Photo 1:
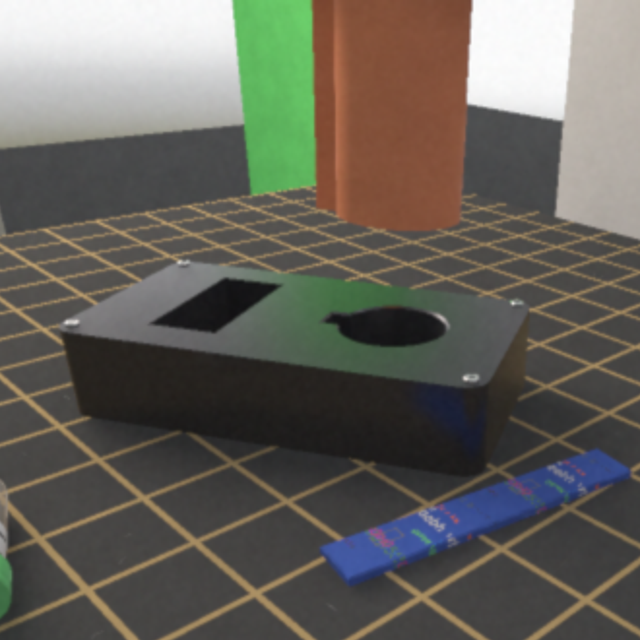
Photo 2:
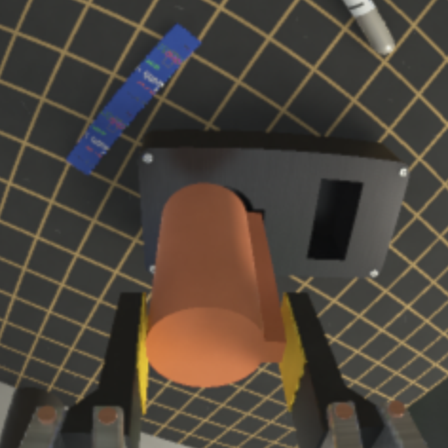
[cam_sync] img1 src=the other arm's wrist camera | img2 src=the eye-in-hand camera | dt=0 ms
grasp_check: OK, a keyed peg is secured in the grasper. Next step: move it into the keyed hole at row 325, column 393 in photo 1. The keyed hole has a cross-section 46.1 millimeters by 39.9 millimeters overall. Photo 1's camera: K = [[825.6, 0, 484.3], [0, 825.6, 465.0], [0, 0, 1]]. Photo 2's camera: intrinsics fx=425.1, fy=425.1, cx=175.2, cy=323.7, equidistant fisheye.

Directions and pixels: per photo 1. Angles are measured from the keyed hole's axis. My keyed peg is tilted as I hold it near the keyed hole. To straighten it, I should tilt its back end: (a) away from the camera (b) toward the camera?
b
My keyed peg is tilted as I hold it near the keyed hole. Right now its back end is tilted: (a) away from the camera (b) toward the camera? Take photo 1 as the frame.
a
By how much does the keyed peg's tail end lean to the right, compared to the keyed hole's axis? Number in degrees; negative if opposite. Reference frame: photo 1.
2.3
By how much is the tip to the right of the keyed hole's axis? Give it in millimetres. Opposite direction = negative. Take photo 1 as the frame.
2.6
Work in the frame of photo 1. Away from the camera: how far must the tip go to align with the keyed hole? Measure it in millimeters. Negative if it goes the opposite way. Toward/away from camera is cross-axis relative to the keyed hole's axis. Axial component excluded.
26.6
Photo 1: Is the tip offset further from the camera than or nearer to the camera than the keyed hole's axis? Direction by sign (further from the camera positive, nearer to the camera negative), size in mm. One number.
-26.6
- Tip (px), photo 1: [398, 215]
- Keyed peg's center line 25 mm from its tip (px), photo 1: [400, 130]
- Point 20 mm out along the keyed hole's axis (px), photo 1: [392, 272]
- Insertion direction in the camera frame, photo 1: [-0.04, 0.86, 0.52]
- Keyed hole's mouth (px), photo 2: [219, 217]
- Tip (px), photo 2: [204, 220]
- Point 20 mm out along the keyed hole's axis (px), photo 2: [221, 235]
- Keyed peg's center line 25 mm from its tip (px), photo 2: [204, 252]
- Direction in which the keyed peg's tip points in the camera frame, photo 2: [0.05, -0.71, 0.70]
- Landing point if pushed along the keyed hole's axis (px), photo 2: [200, 179]
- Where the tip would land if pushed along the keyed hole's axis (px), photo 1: [400, 354]
